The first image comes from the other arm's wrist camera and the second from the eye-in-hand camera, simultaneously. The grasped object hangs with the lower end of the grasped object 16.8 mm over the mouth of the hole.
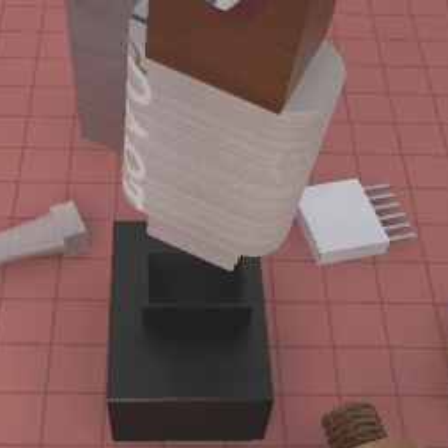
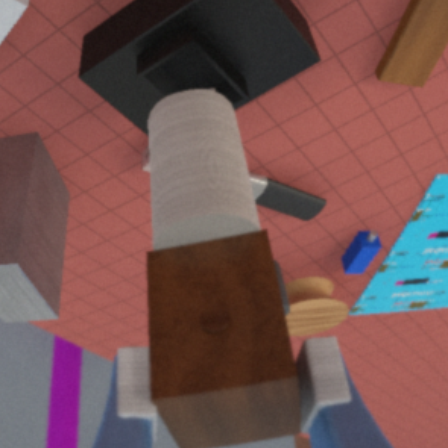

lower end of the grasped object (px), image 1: (200, 233)
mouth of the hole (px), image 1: (196, 277)
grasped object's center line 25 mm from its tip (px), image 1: (214, 163)
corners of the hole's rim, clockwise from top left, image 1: (147, 252), (243, 252), (247, 303), (147, 303)
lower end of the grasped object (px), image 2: (195, 125)
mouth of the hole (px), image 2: (194, 87)
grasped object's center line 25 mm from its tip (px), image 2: (204, 184)
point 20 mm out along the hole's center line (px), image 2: (199, 133)
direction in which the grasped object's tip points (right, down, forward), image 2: [-0.02, -0.59, 0.81]
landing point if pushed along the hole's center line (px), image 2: (192, 87)
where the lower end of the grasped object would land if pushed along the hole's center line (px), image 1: (198, 276)

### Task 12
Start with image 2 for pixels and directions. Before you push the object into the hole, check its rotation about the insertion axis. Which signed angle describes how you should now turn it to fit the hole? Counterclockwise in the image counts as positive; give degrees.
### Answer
+26°

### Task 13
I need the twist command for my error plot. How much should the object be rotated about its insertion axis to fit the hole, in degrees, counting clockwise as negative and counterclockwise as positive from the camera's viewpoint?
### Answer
26°

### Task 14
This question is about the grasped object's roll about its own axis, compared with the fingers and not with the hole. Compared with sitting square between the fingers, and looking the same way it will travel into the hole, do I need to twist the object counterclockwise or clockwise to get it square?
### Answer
clockwise

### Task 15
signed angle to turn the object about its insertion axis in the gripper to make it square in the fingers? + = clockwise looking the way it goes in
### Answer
+14°

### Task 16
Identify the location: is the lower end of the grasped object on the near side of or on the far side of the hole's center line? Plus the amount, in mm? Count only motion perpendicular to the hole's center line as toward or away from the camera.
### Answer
0 mm

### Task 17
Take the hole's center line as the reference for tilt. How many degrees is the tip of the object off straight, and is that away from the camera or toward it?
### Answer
7°, away from the camera

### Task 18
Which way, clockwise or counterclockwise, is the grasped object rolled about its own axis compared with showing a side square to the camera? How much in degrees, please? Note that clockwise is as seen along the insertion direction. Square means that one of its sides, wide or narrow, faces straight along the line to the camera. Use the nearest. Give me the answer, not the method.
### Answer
5 degrees counterclockwise

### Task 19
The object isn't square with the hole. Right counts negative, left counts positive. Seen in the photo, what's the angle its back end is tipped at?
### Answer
-2°

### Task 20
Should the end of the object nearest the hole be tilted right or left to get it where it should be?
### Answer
right

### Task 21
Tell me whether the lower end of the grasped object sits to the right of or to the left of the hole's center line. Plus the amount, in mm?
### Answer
1 mm left

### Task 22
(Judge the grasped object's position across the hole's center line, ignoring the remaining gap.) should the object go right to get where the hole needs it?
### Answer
yes

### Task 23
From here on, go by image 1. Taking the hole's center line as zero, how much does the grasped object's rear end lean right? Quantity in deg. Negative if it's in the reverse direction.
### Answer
+5
